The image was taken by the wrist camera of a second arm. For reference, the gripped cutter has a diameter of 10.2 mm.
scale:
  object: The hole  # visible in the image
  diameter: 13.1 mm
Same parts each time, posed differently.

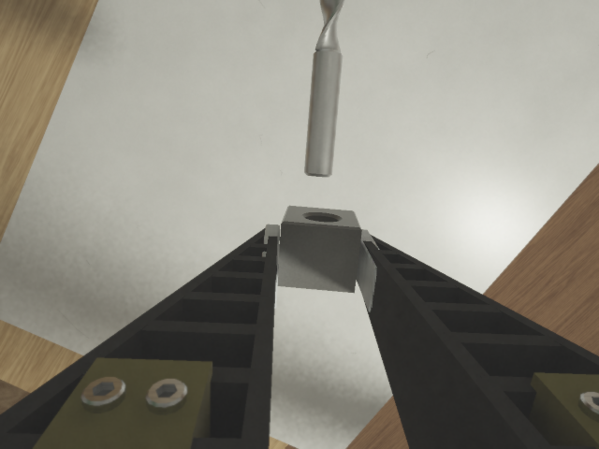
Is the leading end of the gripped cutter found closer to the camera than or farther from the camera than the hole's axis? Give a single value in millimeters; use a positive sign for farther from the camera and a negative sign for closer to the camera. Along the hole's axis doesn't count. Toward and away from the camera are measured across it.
-4.0
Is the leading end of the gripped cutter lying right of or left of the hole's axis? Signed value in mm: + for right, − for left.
-2.9

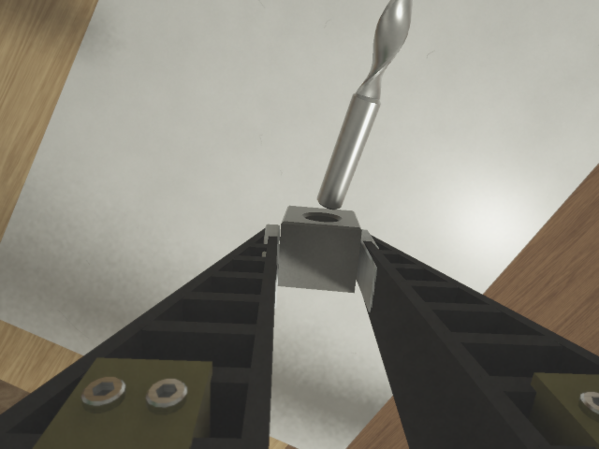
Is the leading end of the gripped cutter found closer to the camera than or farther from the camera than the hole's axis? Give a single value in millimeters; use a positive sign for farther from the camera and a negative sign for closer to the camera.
4.3
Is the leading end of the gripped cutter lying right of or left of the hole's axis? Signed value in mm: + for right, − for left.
2.0

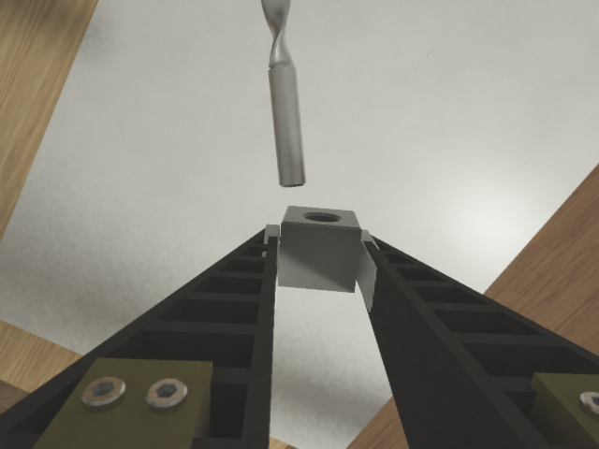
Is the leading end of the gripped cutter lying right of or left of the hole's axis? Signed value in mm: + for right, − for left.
-11.8

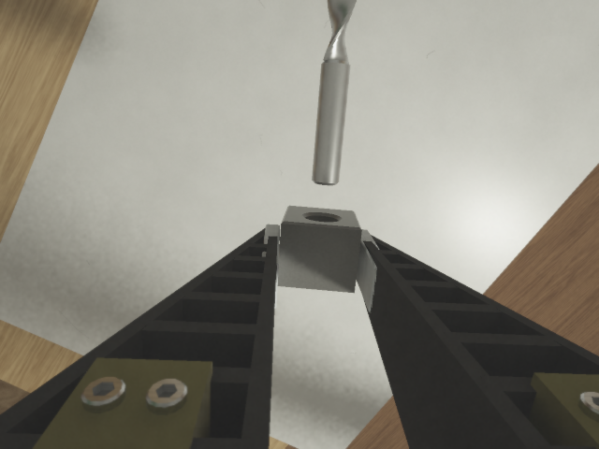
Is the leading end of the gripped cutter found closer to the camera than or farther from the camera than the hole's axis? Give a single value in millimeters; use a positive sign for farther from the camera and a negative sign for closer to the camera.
0.0
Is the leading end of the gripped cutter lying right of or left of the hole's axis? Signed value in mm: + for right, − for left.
0.0

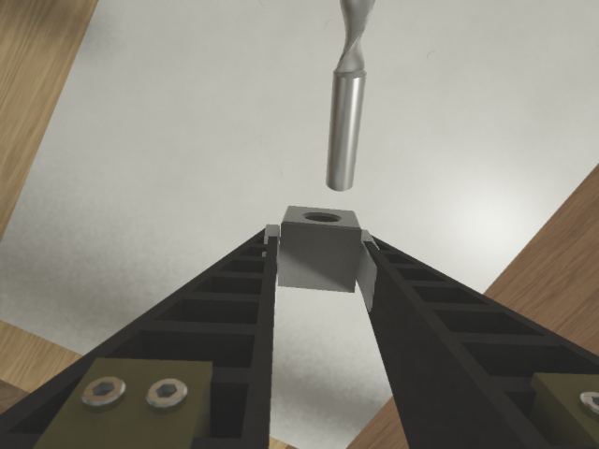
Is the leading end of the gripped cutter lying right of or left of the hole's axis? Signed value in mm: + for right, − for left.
5.3

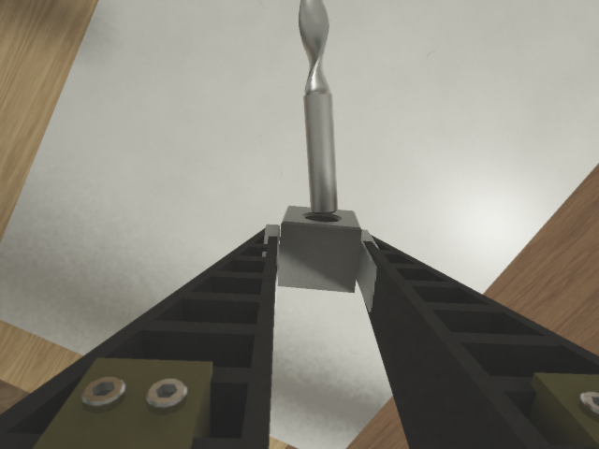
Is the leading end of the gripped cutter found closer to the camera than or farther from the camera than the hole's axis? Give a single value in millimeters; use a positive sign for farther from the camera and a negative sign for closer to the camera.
-2.9
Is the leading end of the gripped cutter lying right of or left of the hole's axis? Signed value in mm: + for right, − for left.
0.7

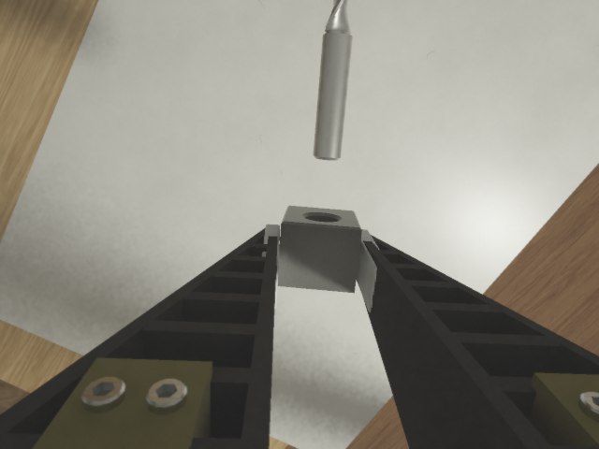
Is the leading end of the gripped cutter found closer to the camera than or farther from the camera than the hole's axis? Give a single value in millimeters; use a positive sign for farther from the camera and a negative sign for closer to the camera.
0.0
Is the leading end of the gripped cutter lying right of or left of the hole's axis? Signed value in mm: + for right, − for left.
-0.2

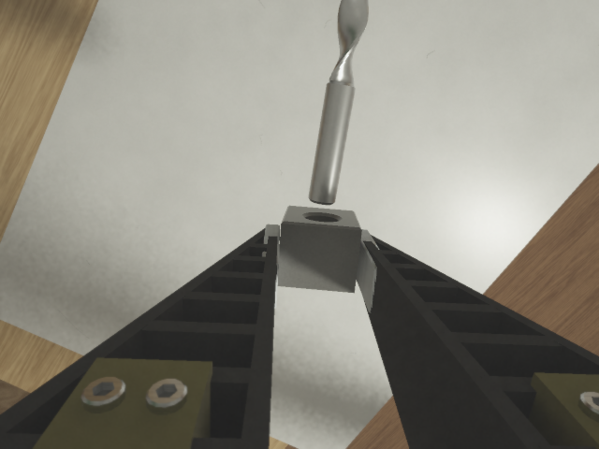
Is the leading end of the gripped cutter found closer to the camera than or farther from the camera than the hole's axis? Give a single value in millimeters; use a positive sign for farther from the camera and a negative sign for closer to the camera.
-1.9
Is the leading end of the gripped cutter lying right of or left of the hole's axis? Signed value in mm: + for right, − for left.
-0.8
